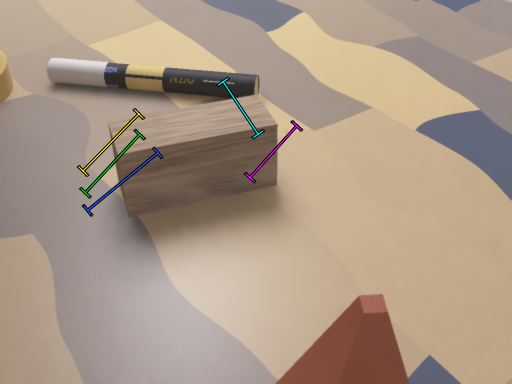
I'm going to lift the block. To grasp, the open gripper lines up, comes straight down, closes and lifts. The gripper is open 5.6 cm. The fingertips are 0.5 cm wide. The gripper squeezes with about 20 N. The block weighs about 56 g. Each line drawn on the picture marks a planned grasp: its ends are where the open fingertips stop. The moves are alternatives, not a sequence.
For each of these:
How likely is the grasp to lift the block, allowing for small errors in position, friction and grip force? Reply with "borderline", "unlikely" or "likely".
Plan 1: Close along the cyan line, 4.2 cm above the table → unlikely
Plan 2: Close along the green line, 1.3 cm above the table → unlikely
